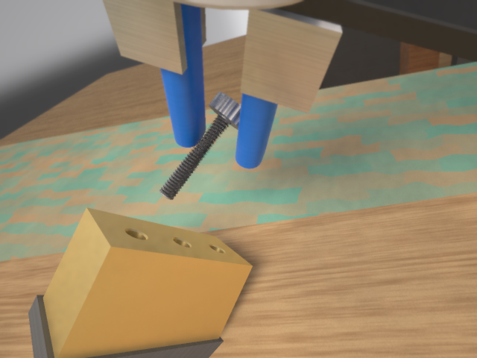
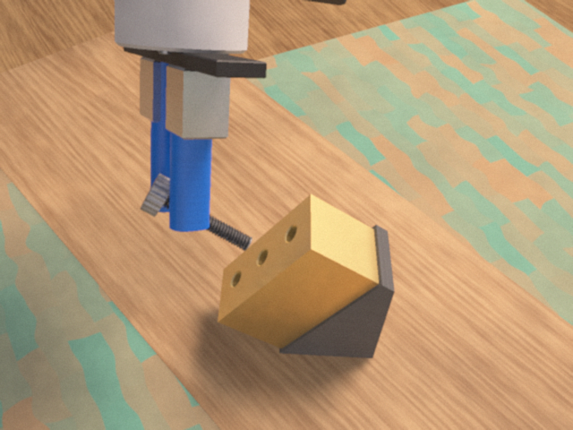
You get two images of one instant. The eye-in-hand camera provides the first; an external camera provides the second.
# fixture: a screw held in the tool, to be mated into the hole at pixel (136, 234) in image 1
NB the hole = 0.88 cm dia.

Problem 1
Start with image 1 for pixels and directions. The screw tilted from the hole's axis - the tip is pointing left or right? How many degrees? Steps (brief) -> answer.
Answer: Tip at [165, 195]
50 mm back along its center line: [230, 110]
If it were straight, that would be at [211, 99]
The difference has a component of 21.7 px right
At about 2.15 px/mm, that's 21.7 / 2.15 = 10.1 mm
Its tail end leans asin(10.1 / 50) = 12° that way, so its tip points left
Final answer: left, 12 deg

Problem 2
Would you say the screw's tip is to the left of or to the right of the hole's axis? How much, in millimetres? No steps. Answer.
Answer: right, 4.2 mm

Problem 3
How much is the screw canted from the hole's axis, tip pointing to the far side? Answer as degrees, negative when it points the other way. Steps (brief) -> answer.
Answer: If it were straight, the screw would be seen about 81° from end-on
It's seen about 76° from end-on
Its tail end leans 81 - 76 = 5° to the near side, so its tip points to the far side
Final answer: 5

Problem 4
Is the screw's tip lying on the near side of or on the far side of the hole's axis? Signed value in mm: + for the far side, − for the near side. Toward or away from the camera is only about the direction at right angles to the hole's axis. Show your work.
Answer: Image 1: tip at [165, 195], hole at [136, 234]
Image 2: tip at [248, 244], hole at [290, 233]
Let g be the gap along the axis, d the offset away from image 1's camera, and s the offset to the right in image 1
s ≈ 4.2 mm
In image 1 it looks 20.7 mm out along the axis: 0.95 g + 0.31 d - 0.01 s = 20.7
In image 2 it looks 14.0 mm across the axis (down is positive): 0.96 d + 0.27 s = 14.0
Solving: g = 17.5 mm, d = 13.4 mm
Final answer: 13.4
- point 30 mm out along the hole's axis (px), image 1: [167, 169]
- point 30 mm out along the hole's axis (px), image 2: [240, 207]
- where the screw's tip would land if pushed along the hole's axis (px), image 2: [277, 258]
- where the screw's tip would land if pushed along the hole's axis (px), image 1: [149, 229]
